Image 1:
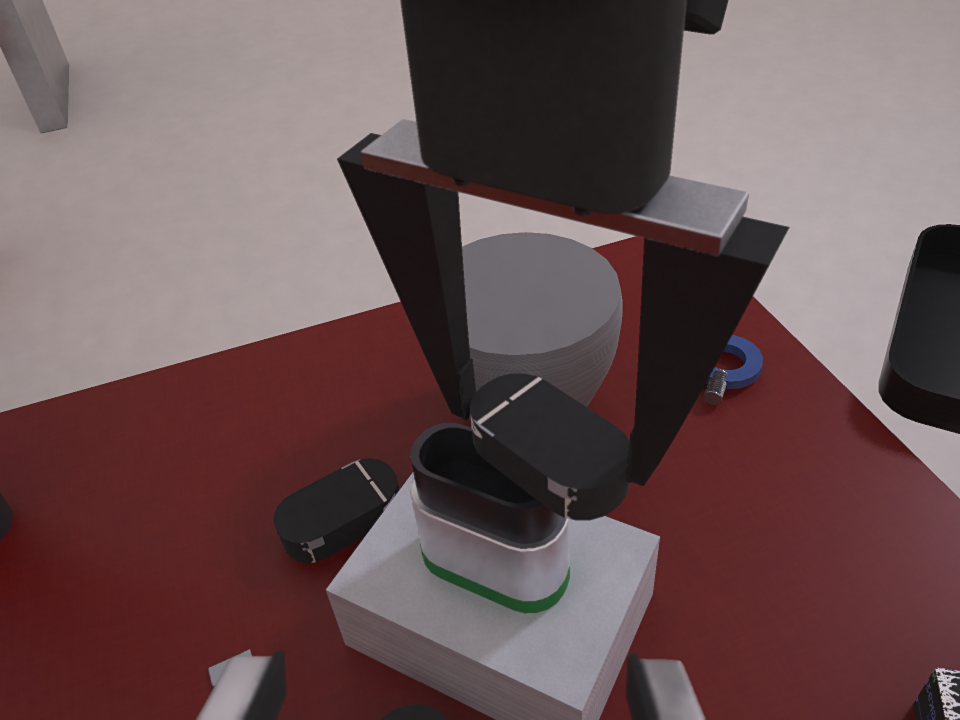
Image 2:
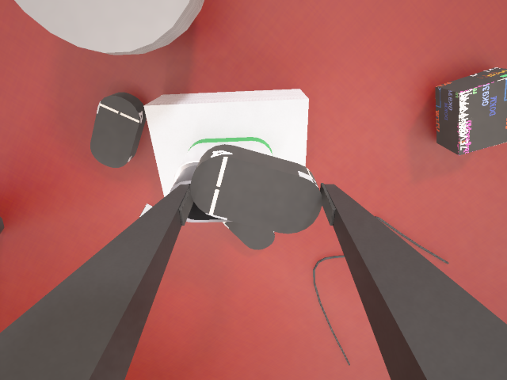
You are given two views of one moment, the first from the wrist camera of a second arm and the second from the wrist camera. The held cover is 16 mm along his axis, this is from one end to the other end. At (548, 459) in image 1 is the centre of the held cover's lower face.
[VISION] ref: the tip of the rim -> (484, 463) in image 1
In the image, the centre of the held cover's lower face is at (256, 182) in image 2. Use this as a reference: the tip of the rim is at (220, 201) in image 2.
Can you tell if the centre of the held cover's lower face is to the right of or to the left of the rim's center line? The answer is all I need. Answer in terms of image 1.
right

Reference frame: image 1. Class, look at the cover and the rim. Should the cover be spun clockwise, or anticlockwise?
anticlockwise

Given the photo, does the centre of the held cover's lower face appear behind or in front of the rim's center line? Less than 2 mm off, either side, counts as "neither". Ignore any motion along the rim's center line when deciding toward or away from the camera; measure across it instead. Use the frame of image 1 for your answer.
neither

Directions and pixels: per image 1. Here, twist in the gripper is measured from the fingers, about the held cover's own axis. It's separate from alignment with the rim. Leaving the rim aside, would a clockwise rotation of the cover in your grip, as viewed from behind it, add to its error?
Yes

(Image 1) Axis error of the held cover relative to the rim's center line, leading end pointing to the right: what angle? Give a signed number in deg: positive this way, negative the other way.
0

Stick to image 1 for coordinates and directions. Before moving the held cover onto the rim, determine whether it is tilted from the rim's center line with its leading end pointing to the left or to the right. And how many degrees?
0°
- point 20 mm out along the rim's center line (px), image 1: (480, 424)
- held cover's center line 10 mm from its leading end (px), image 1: (548, 439)
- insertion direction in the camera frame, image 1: [0.07, 0.74, 0.67]
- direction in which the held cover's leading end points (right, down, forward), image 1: [0.07, 0.74, 0.67]
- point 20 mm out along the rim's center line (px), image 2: (216, 223)
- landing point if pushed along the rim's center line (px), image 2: (256, 182)
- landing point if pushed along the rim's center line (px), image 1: (548, 459)

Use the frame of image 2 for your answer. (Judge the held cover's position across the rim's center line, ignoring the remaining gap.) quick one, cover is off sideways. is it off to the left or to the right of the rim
to the right

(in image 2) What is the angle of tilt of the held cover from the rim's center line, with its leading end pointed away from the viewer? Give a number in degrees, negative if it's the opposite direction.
1
